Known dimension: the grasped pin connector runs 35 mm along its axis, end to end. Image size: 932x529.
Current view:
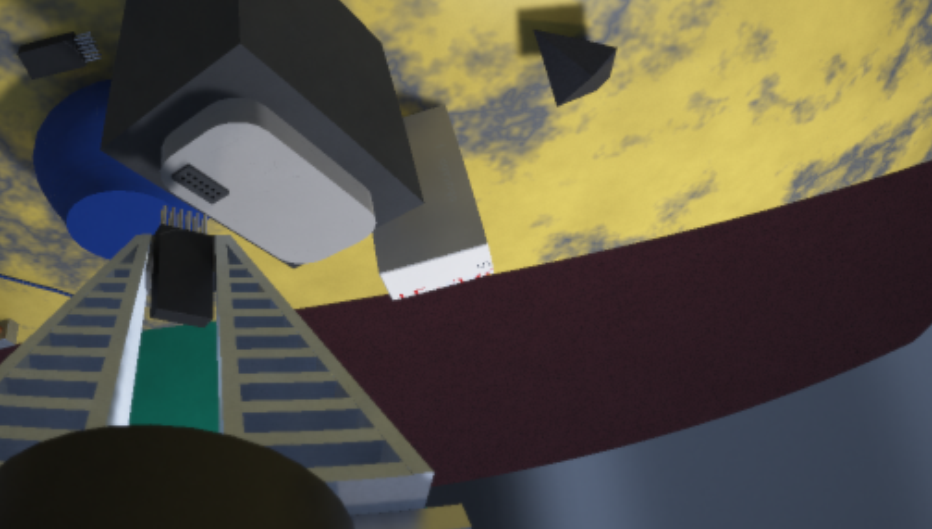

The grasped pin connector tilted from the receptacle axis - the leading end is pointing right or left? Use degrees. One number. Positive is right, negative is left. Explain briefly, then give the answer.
Leading end at (183, 212)
30 mm back along its center line: (182, 301)
If it were straight, that would be at (180, 299)
The difference has a component of 1.6 px right
At about 3.64 px/mm, that's 1.6 / 3.64 = 0.4 mm
Its rear end leans asin(0.4 / 30) = 1° that way, so its leading end points left
=> -1
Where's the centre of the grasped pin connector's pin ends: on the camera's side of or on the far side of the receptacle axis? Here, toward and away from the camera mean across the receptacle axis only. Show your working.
Leading end at (183, 212), receptacle at (200, 186)
Gap along the axis ≈ 8.7 mm
Pushed straight in, it lands at (184, 190)
Its miss has a component of 4.7 px away from the camera
Scale that way ≈ 2.06 px/mm
Offset = 4.7 / 2.06 = 2.3 mm
=> far side
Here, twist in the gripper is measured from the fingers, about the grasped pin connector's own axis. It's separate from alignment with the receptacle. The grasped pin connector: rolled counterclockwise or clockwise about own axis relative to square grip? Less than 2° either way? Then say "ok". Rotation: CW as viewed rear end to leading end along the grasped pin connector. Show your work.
Across its leading end, its midline runs from (164, 208) to (203, 217)
Square in the fingers, that would run from (162, 212) to (205, 212)
So it's rolled about 23° clockwise
=> clockwise
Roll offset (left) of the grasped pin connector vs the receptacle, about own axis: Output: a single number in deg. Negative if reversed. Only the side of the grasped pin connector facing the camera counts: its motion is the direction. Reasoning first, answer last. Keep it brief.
Across its leading end, its midline runs from (164, 208) to (203, 217)
Matched to the receptacle, that would run from (168, 204) to (199, 221)
So it's rolled about 22° left
=> 22
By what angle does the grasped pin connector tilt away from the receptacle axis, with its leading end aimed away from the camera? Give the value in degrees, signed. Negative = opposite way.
-2
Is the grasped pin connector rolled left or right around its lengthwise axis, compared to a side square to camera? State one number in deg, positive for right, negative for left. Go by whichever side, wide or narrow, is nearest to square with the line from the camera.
20
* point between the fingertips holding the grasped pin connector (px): (183, 243)
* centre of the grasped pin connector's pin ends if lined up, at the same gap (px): (200, 208)
